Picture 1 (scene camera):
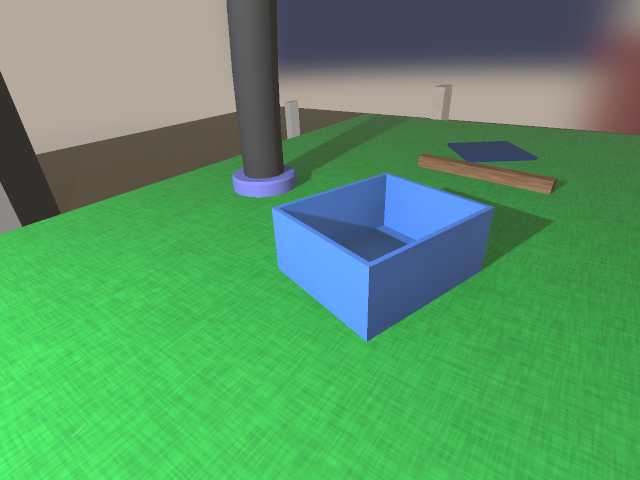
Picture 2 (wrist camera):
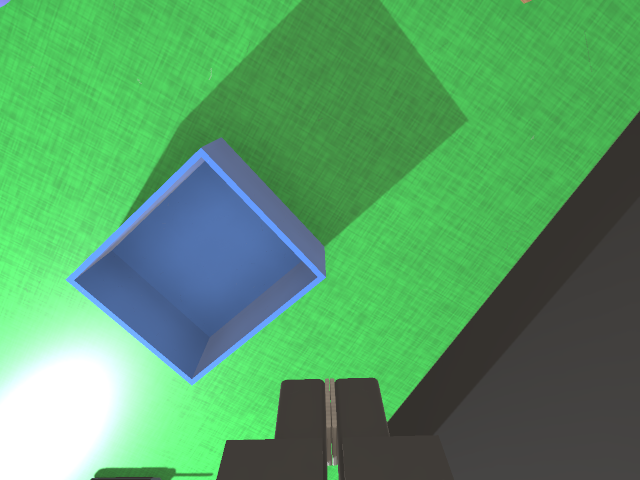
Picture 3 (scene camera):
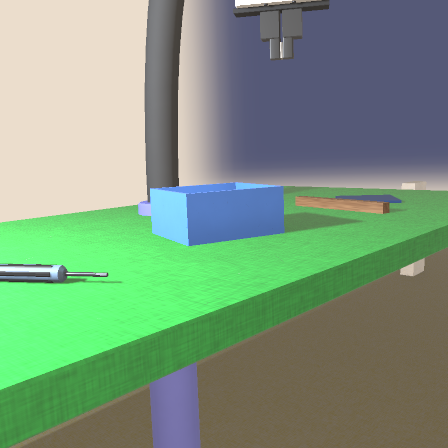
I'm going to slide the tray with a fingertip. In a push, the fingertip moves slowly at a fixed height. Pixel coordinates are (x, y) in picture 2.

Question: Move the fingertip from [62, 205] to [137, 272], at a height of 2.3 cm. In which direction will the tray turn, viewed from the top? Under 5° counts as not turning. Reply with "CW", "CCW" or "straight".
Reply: CCW
